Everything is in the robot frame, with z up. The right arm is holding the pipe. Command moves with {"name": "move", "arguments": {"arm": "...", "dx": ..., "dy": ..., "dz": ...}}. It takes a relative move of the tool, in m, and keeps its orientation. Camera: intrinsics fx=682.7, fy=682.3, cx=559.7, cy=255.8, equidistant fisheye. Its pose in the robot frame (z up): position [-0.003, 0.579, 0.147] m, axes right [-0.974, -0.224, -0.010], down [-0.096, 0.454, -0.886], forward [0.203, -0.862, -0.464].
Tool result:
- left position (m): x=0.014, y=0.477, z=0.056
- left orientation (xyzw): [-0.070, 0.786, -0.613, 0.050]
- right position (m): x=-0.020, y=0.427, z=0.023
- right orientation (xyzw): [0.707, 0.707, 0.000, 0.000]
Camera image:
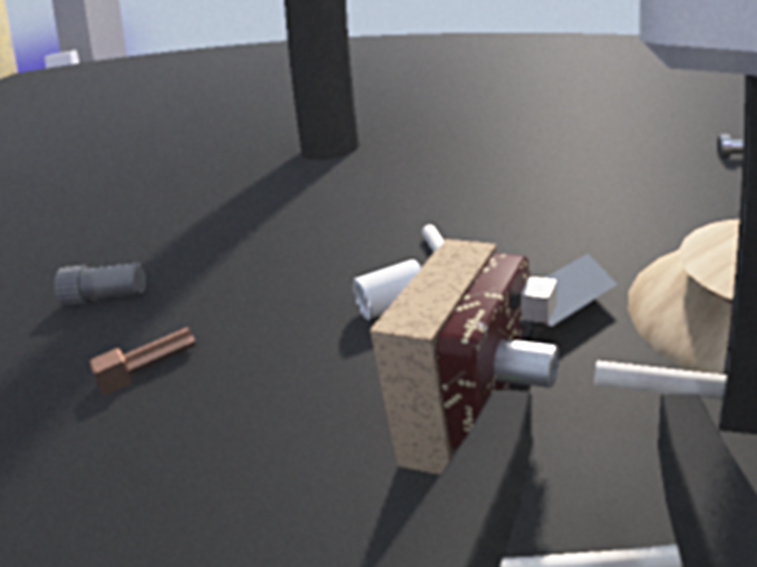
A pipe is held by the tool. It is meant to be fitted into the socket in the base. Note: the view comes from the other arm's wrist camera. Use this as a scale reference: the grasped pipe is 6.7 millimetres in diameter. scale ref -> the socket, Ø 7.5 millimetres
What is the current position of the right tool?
x=-0.020, y=0.427, z=0.023
